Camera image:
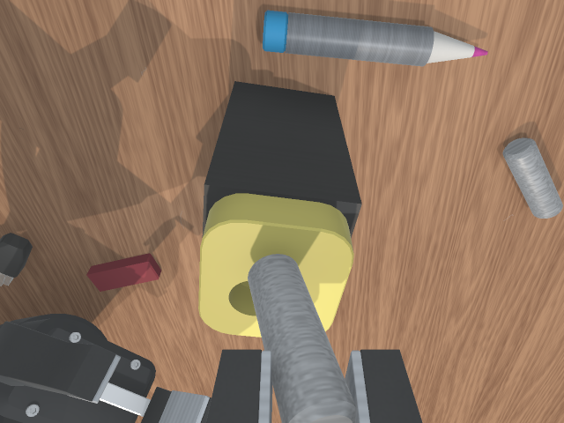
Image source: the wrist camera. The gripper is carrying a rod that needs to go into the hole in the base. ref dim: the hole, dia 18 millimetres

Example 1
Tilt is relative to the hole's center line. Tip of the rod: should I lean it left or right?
Right.

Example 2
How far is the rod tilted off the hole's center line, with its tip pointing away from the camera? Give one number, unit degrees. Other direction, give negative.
+6

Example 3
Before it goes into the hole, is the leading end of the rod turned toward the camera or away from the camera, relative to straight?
away

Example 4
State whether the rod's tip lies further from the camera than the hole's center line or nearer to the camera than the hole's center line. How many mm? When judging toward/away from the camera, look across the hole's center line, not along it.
16 mm nearer

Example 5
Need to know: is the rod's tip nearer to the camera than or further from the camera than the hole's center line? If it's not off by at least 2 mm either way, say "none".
Nearer

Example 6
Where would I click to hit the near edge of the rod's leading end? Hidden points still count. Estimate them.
(273,255)

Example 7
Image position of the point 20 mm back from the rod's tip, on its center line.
(287,317)

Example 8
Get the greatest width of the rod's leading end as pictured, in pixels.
39

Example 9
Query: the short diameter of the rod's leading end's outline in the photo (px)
30

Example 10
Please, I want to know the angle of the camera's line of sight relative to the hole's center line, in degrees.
49

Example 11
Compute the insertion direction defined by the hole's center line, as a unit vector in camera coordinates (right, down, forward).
[0.00, -0.60, 0.80]

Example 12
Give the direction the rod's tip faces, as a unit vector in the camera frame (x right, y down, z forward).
[-0.23, -0.51, 0.83]

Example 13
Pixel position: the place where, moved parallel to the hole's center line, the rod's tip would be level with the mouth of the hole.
(272,265)

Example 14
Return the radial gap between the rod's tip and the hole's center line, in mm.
17
